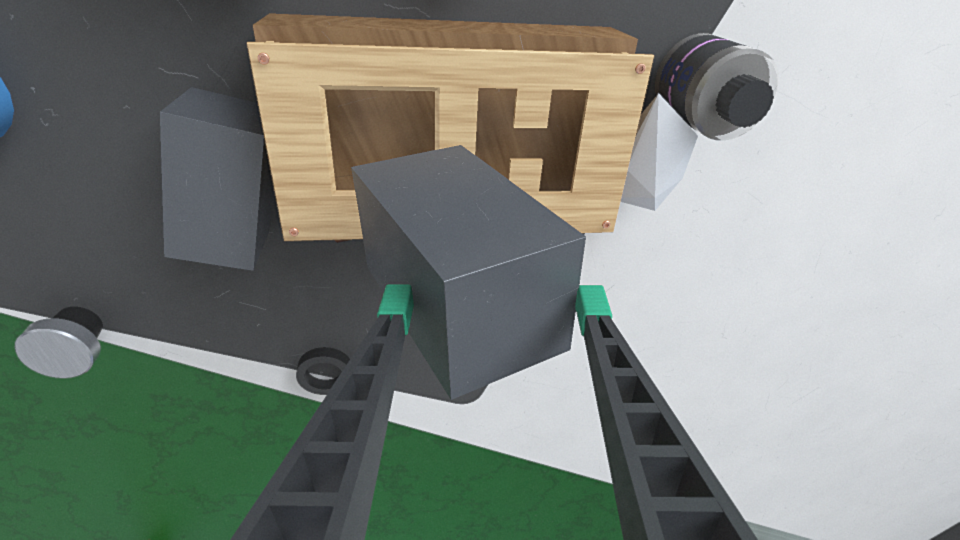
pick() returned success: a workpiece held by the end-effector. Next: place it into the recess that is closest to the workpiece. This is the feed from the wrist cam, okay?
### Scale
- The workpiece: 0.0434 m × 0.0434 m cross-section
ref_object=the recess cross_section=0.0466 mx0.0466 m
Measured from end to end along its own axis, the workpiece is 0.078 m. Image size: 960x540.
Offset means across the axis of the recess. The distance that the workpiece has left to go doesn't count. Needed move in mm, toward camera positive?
9.9 mm
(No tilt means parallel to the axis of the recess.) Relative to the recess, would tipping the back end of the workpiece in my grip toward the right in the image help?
No
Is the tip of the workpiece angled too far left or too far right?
Too far left
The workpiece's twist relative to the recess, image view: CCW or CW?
CCW
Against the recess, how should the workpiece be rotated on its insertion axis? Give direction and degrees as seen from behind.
Clockwise 4°
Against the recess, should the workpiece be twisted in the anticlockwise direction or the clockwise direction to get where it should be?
clockwise
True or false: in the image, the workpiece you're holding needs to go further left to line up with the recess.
True
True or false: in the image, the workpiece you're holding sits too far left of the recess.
False
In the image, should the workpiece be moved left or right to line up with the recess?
Left
